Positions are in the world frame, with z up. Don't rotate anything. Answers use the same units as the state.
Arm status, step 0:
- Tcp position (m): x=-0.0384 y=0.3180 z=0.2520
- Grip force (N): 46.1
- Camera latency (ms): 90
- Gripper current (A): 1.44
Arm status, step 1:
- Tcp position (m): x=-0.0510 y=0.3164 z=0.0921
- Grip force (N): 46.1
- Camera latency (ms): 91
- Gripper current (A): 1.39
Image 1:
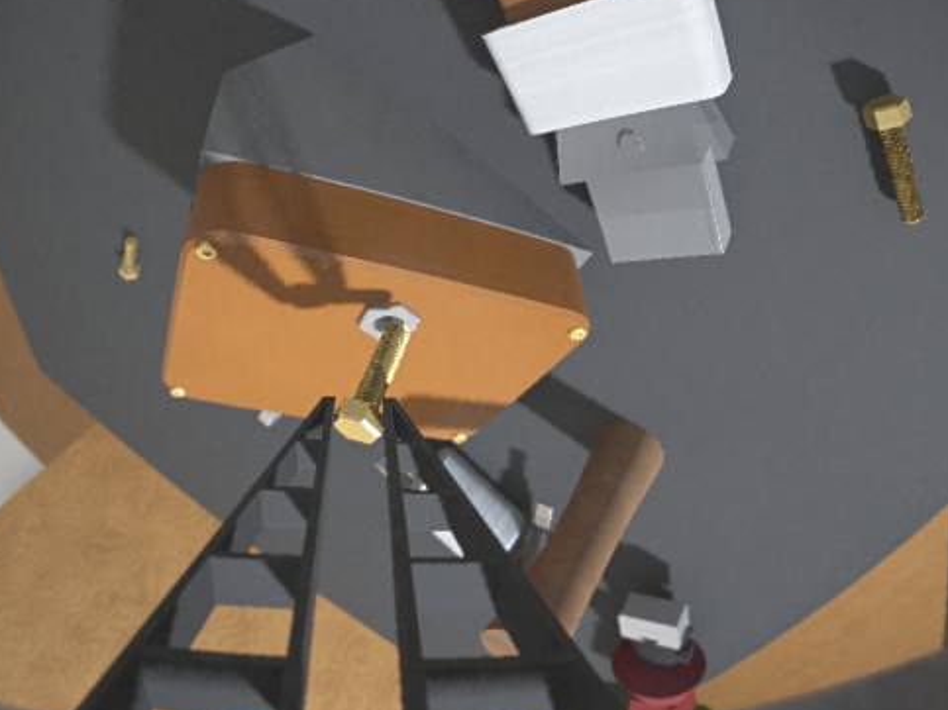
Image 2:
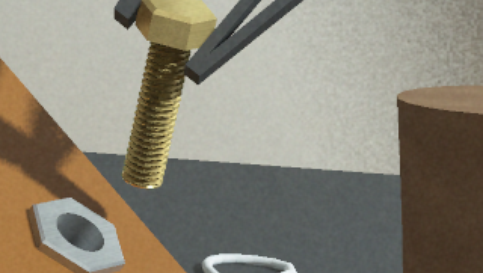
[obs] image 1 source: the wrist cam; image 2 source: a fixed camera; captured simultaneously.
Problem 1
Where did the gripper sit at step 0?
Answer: x=-0.0384 y=0.3180 z=0.2520
